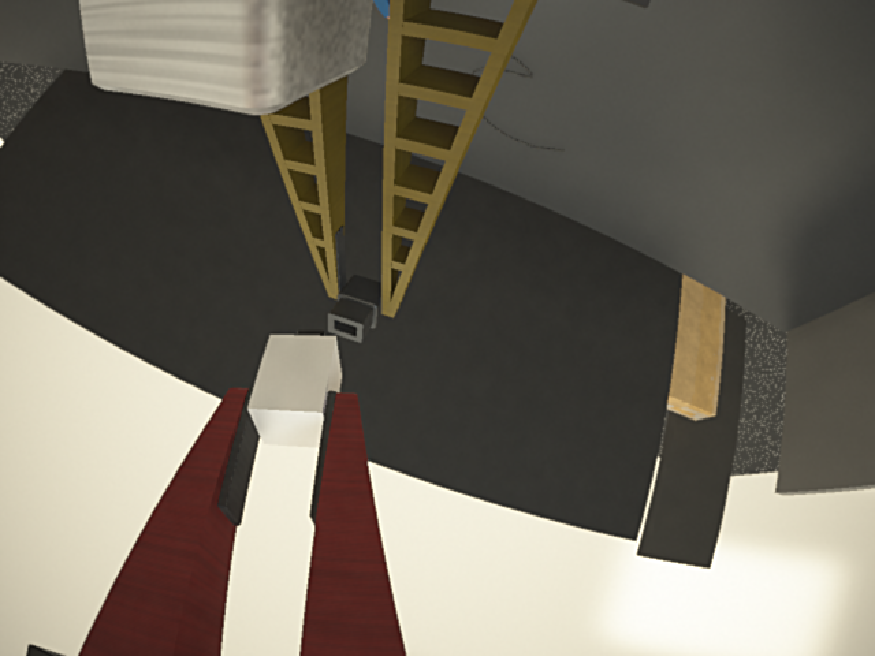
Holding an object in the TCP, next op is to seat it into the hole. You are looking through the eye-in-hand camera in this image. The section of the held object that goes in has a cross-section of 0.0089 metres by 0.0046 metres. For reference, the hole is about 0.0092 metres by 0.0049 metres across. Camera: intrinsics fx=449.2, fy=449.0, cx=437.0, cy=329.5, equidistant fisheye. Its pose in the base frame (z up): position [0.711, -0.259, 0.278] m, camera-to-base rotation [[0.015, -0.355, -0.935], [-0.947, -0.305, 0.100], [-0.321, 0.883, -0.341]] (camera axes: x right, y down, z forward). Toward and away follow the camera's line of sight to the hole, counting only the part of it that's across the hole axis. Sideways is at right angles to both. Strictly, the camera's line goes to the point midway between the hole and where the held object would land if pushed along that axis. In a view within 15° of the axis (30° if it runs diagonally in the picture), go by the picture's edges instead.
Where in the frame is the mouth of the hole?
[345, 328]
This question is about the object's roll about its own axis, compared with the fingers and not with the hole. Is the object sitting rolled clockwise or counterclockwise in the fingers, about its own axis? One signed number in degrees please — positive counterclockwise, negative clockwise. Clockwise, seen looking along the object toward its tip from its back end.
0
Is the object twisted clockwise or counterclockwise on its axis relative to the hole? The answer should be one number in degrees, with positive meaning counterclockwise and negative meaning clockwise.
6
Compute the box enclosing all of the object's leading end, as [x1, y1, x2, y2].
[298, 329, 325, 340]
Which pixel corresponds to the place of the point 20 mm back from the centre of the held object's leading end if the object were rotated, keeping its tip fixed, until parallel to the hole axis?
[280, 379]
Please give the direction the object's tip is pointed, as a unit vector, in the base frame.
[-0.42, 0.31, -0.85]
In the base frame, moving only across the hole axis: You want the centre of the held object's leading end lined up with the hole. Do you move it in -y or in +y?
-y
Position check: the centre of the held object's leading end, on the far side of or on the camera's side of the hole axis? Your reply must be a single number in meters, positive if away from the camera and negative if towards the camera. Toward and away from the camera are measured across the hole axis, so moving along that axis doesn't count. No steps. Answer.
-0.011
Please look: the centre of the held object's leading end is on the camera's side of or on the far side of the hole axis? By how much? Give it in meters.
0.011 m to the camera's side
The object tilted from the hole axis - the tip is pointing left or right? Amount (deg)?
16° left
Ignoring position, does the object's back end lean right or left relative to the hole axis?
Right
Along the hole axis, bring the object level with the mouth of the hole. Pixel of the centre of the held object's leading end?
[338, 299]
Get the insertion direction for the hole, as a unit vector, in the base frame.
[-0.45, 0.00, -0.89]
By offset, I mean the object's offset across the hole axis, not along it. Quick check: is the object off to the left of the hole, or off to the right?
It's off to the left.
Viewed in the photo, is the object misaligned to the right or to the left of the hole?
Left
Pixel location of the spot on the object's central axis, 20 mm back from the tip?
[300, 384]
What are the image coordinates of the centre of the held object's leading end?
[312, 335]
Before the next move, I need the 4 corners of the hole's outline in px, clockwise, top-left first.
[333, 319], [356, 327], [356, 336], [333, 329]
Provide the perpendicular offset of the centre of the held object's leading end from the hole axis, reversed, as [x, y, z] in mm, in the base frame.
[-11.5, -2.7, 5.8]
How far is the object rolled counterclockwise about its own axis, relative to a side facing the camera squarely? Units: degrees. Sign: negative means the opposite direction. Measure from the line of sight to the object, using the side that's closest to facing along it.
18
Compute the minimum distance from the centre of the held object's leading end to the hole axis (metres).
0.013
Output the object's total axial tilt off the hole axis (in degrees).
18
